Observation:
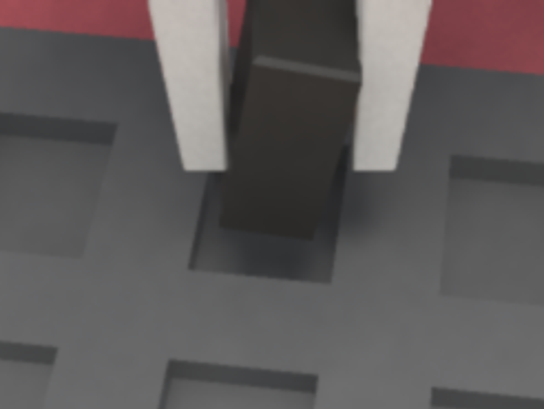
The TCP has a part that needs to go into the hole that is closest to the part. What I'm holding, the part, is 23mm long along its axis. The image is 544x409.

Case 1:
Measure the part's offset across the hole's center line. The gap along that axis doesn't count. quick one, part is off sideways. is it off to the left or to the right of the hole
to the left
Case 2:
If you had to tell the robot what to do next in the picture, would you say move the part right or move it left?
I'd say move it right.
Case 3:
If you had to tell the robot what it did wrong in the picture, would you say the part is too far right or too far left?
I'd say it's too far left.
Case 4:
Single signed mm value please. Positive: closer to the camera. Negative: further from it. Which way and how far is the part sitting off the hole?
3.3
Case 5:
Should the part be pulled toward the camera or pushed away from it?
pushed
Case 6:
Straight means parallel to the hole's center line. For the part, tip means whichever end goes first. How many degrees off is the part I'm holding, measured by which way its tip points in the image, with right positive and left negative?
-11.9°
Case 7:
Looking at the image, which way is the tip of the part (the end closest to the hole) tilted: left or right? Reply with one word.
left
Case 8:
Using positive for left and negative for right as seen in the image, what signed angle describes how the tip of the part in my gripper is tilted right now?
11.9°
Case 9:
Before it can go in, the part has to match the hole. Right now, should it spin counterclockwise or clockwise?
clockwise
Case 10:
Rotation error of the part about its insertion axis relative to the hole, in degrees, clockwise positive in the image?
-7.3
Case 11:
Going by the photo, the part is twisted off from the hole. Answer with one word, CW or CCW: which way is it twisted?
CCW
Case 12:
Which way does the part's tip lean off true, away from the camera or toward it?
Toward
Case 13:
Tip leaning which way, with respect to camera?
Toward the camera.
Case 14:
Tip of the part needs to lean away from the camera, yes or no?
Yes
